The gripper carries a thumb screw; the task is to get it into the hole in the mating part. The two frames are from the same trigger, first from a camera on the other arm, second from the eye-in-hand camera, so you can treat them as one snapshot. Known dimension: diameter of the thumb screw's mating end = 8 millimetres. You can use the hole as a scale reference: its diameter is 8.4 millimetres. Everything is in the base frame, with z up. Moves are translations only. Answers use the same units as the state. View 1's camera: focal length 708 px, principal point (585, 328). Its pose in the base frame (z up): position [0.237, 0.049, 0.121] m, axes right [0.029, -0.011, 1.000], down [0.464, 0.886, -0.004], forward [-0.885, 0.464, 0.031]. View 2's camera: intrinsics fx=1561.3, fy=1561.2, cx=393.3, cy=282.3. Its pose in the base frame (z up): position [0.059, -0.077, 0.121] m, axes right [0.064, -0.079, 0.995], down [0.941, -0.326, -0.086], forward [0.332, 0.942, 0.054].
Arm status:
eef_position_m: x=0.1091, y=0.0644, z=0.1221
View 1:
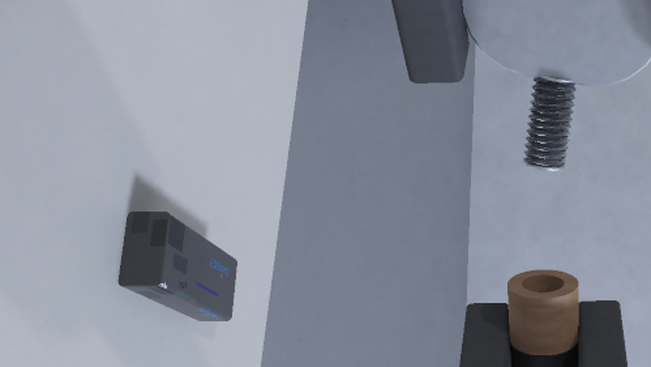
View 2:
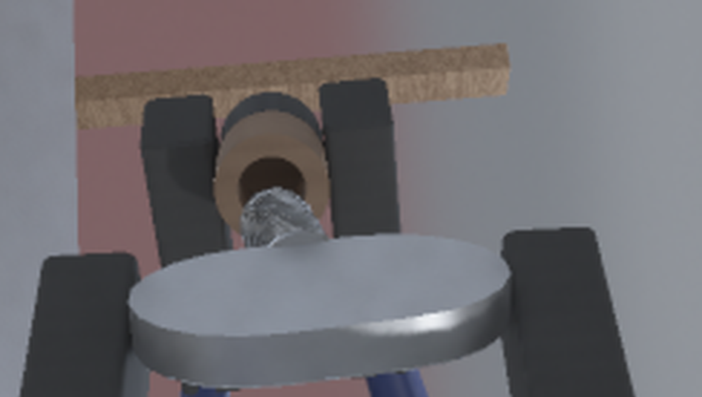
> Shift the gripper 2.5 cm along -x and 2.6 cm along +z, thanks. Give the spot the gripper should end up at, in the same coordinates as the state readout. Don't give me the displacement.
x=0.0841, y=0.0644, z=0.1481
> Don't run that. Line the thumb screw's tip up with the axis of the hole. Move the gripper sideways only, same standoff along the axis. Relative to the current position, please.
x=0.0026, y=0.0000, z=-0.0005
